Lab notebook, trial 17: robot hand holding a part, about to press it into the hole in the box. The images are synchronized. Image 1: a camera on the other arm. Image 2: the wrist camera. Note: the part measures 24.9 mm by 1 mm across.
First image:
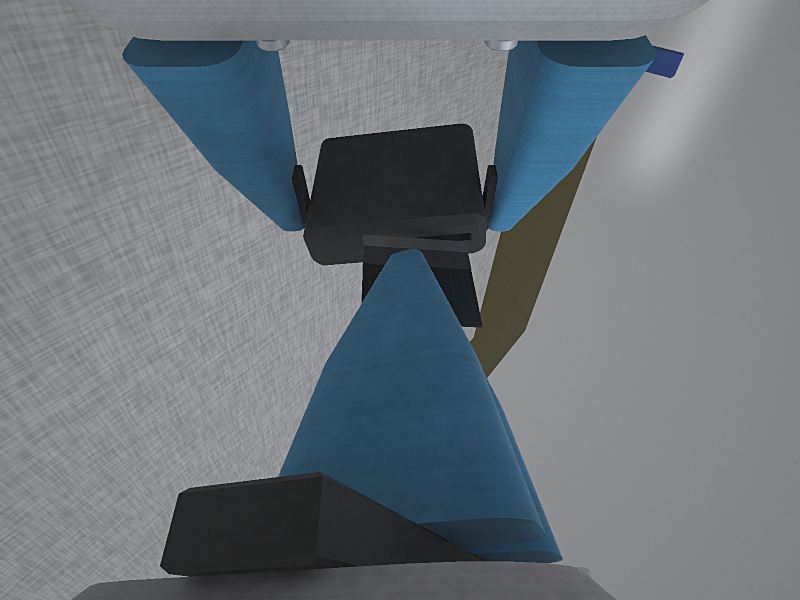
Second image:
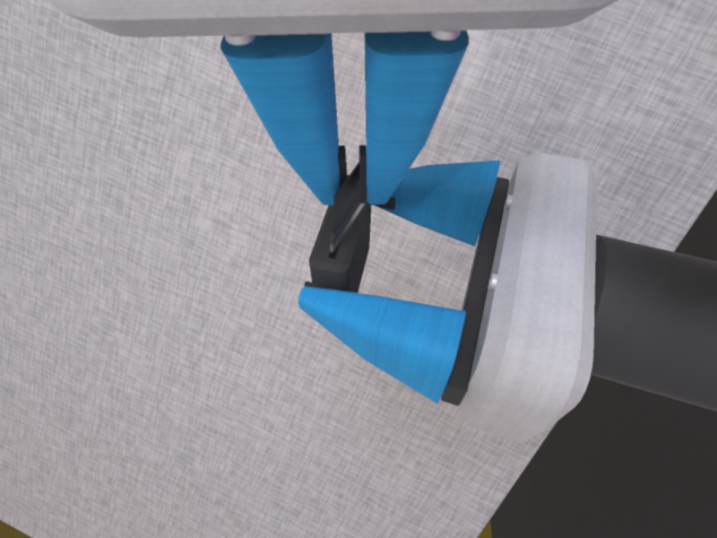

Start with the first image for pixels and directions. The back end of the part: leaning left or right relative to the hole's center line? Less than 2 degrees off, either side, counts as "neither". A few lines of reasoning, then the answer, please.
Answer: Leading end at (415, 239)
10 mm back along its center line: (417, 267)
If it were straight, that would be at (415, 270)
The difference has a component of 2.1 px right
At about 4.38 px/mm, that's 2.1 / 4.38 = 0.5 mm
Its back end leans asin(0.5 / 10) = 3° that way, so its leading end points left
Answer: right
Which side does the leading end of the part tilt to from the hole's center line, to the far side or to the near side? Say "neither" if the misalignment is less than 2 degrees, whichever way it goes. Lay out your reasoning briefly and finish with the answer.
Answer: Leading end at (415, 239)
10 mm back along its center line: (417, 267)
If it were straight, that would be at (415, 270)
The difference has a component of 3.0 px to the near side
At about 2.9 px/mm, that's 3.0 / 2.9 = 1.0 mm
Its back end leans asin(1.0 / 10) = 6° that way, so its leading end points to the far side
Answer: far side
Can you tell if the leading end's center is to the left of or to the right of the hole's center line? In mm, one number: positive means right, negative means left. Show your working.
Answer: Leading end at (415, 239), hole at (417, 241)
Gap along the axis ≈ 1.8 mm
Pushed straight in, it lands at (415, 234)
Its miss has a component of 2.3 px left
Scale that way ≈ 4.05 px/mm
Offset = 2.3 / 4.05 = 0.6 mm
Answer: -0.6
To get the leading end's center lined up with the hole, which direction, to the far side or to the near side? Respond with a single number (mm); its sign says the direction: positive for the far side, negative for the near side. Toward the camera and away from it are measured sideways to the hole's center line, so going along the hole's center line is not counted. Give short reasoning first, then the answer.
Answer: The first image: leading end at (415, 239), hole at (417, 241)
The second image: leading end at (348, 225), hole at (341, 228)
Let g be the gap along the axis, d the offset away from the first image's camera, and s the offset to the right in the first image
s ≈ -0.6 mm
In the first image it looks -0.5 mm out along the axis: 0.71 g + 0.7 d = -0.5
In the second image it looks 2.5 mm across the axis (right is positive): -0.93 d - 0.36 s = 2.5
Solving: g = 1.7 mm, d = -2.5 mm
Answer: +2.5
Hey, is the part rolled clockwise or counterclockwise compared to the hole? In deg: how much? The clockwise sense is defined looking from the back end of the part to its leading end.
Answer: clockwise, 14 degrees
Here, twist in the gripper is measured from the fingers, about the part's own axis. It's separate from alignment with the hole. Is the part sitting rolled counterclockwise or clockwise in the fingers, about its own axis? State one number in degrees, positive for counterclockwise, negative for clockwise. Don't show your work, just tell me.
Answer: -27
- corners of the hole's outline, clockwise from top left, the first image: (364, 242), (470, 233), (470, 240), (366, 249)
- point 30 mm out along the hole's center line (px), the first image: (419, 344)
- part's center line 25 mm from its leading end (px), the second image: (354, 172)
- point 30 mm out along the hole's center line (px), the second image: (338, 158)
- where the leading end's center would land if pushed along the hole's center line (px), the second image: (348, 228)
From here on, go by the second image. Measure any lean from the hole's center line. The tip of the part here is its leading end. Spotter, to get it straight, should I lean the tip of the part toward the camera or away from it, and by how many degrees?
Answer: Toward the camera, 5°
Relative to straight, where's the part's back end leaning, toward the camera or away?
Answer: It's leaning toward the camera.
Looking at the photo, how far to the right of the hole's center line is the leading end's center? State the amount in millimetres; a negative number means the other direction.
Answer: +2.5
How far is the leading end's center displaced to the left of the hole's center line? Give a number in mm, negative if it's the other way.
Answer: -2.5
